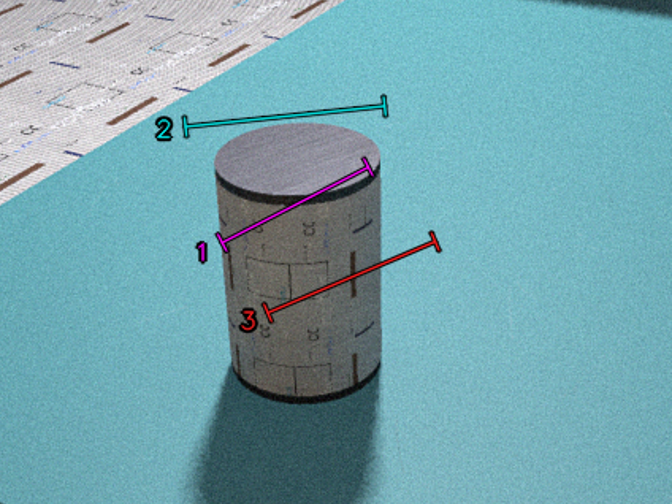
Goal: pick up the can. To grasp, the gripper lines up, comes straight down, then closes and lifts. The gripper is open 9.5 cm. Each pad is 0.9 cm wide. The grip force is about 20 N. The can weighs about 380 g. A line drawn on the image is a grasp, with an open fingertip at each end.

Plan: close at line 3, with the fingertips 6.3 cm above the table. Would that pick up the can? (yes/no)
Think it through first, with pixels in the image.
Open fingertips: [267, 312] and [435, 241]
Way in: clear.
The fingers overlap it by 4.7 cm from their tips.
They meet a corner or a slope.
That's too steep for friction to hold.
Answer: no
